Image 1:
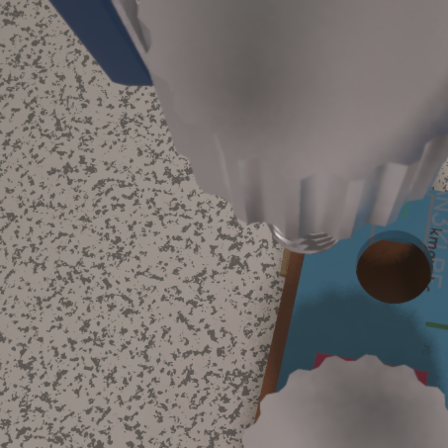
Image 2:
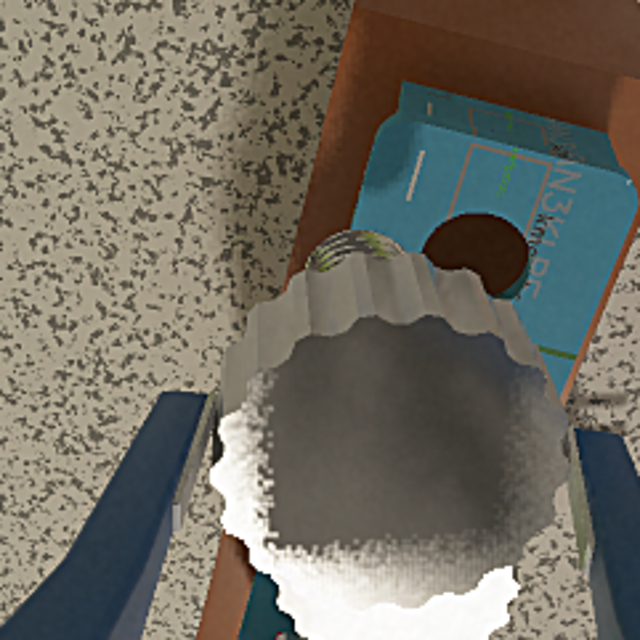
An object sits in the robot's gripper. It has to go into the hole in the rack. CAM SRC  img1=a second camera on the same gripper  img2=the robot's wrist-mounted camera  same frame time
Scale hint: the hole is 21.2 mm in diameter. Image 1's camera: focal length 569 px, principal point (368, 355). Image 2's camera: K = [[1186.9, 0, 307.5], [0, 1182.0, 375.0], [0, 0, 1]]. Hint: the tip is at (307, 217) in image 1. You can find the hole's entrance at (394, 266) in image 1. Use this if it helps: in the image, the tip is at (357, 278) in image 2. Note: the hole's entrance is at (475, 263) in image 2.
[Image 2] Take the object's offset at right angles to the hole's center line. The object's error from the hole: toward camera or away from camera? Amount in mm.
Toward camera, 6 mm.

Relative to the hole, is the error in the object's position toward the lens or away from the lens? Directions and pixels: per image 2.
Toward the lens

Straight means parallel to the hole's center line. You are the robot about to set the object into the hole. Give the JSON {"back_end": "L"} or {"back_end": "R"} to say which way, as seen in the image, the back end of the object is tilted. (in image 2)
{"back_end": "R"}

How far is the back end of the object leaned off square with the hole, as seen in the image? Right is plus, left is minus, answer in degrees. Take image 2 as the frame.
8°

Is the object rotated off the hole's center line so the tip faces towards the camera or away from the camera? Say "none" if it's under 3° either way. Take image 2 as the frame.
none

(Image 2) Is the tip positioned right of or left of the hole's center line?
left

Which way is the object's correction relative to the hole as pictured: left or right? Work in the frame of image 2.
Right
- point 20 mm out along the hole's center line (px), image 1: (397, 237)
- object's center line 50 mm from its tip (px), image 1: (316, 73)
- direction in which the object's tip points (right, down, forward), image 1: [-0.14, 0.21, 0.97]
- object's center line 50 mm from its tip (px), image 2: (385, 432)
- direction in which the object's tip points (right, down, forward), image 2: [-0.04, -0.50, 0.86]
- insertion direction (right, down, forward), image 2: [0.10, -0.51, 0.85]
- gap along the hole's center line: 21 mm
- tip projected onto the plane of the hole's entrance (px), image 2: (364, 231)
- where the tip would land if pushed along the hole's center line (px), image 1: (315, 250)

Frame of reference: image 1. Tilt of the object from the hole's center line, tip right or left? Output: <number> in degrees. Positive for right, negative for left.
-8
